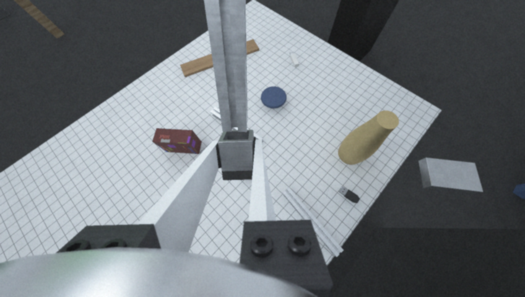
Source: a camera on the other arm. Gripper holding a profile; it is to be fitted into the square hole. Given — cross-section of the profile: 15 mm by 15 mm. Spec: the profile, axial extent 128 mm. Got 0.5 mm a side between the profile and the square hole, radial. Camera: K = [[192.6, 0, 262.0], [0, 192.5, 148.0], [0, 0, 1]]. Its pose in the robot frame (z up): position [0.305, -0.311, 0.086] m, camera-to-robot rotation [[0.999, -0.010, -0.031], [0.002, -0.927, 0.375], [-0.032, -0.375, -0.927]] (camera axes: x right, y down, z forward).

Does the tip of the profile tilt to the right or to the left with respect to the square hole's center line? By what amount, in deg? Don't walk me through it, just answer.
0 degrees
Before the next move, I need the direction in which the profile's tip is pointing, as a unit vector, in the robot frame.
[-0.07, -0.39, -0.92]
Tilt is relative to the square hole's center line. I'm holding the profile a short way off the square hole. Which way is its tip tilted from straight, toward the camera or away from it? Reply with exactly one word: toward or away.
away
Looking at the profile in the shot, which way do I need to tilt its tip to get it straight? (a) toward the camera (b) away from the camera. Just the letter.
a
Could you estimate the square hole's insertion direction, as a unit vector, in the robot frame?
[0.00, -0.68, -0.73]
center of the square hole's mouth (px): (236, 135)
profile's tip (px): (235, 124)
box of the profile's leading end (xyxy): [222, 117, 247, 131]
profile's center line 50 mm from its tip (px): (229, 38)
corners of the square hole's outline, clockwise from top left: (226, 131), (249, 130), (248, 139), (222, 140)
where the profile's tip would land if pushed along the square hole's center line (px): (236, 135)
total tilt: 20 degrees
